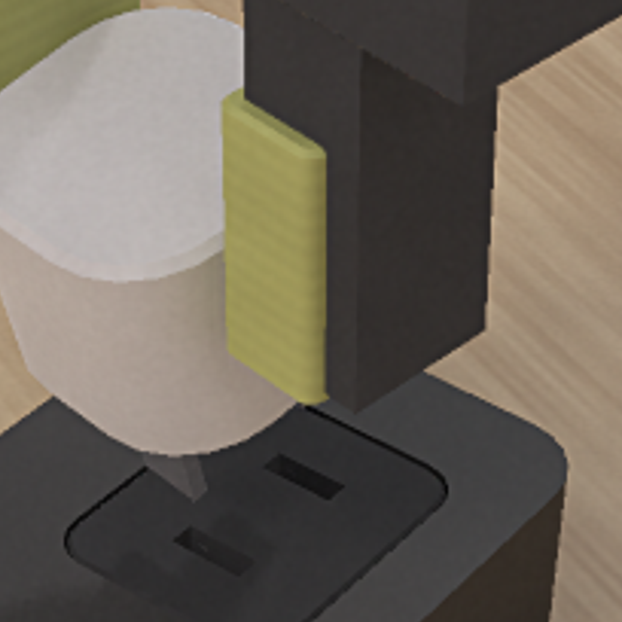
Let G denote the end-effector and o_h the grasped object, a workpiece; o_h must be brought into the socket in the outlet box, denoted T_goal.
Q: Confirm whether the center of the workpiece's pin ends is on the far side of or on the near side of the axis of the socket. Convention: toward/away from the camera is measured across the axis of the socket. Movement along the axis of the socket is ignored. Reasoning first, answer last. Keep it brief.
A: Leading end at [230, 434], socket at [259, 513]
Gap along the axis ≈ 7.1 mm
Pushed straight in, it lands at [229, 496]
Its miss has a component of 15.9 px to the far side
Scale that way ≈ 7.48 px/mm
Offset = 15.9 / 7.48 = 2.1 mm
So: Far side
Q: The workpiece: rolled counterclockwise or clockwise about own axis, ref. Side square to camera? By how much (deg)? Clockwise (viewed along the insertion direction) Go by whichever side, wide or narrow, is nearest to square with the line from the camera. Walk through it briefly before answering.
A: Across its leading end, its midline runs from [171, 485] to [289, 384]
Square to the camera, that would run from [151, 457] to [309, 411]
So it's rolled about 31° counterclockwise
So: Counterclockwise, 31 degrees
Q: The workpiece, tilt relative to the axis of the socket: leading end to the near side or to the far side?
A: Far side
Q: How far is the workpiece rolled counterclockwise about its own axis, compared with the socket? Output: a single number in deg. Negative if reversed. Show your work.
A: Across its leading end, its midline runs from [171, 485] to [289, 384]
Matched to the socket, that would run from [180, 491] to [279, 379]
So it's rolled about 9° clockwise
So: -9
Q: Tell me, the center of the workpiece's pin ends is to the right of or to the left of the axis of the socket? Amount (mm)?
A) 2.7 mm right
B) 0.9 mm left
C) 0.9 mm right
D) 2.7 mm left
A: D
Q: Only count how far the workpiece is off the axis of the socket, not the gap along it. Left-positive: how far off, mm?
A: 2.7 mm
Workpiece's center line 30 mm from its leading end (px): [162, 195]
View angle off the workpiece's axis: 41 degrees
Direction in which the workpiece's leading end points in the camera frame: [0.11, 0.67, 0.74]
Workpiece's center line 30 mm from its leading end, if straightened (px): [238, 145]
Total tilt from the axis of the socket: 16 degrees
